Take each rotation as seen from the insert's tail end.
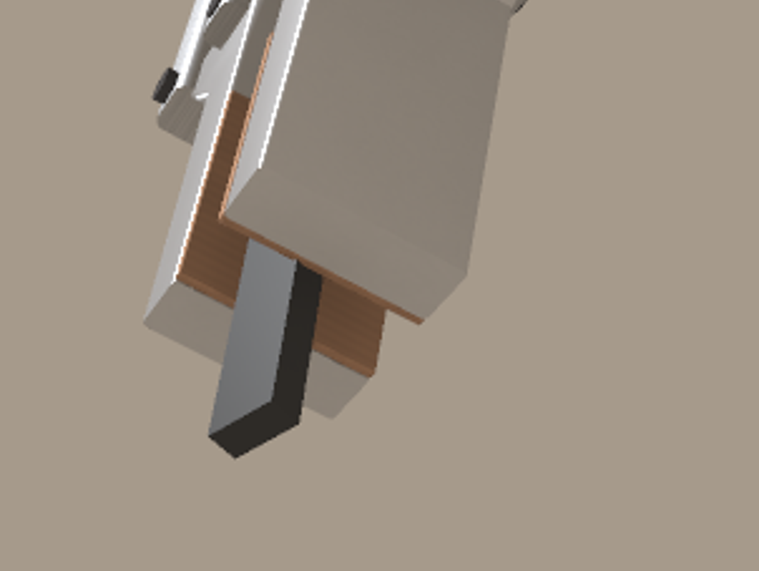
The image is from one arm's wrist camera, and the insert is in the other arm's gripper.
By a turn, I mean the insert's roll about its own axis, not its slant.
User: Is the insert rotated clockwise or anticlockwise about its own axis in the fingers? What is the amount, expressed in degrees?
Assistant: 18.1° anticlockwise
